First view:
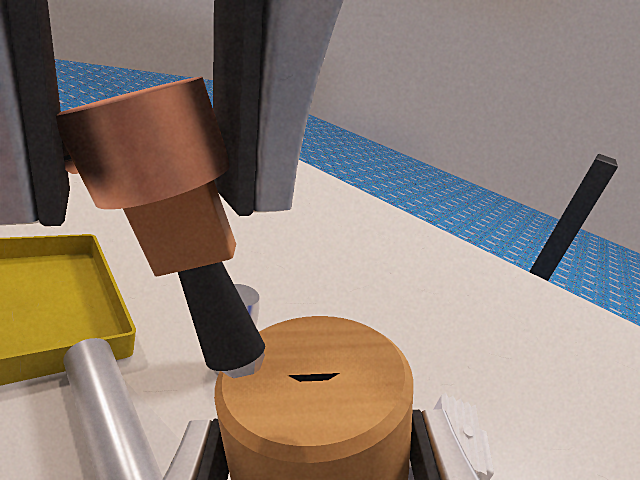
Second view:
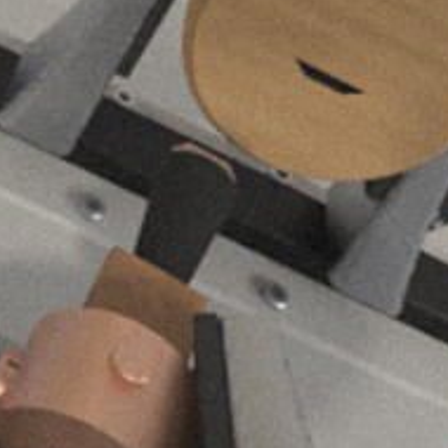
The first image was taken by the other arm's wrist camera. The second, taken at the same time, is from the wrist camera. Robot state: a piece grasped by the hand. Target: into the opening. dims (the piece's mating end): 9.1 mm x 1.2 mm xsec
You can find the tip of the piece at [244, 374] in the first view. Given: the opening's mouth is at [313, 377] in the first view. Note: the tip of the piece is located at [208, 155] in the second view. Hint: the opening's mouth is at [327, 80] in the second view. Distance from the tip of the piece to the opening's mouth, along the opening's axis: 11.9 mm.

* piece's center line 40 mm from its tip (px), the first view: [155, 158]
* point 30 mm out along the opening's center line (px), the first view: [304, 251]
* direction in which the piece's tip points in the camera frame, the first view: [0.22, 0.87, 0.45]
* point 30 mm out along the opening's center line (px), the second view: [335, 236]
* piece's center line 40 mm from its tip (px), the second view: [103, 406]
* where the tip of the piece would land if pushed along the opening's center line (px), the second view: [214, 101]
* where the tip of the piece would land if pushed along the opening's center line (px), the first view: [252, 423]
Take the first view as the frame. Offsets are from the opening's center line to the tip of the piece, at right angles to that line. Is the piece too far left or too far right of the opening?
left
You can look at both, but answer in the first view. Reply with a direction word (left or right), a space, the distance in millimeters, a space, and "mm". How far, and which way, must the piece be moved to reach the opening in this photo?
right 13 mm
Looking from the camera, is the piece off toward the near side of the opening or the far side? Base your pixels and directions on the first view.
Near side
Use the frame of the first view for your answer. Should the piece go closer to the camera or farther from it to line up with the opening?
Farther
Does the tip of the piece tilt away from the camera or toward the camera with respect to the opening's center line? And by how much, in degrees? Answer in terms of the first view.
away, 1°
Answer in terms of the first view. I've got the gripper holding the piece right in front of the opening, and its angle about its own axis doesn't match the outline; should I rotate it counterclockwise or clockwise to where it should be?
Rotate it 4° clockwise.
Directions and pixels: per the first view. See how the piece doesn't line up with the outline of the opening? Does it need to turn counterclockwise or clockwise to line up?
clockwise
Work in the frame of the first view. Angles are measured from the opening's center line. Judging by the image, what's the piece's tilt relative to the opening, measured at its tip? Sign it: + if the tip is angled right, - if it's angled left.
10°
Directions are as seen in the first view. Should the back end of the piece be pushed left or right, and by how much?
Right, 10°
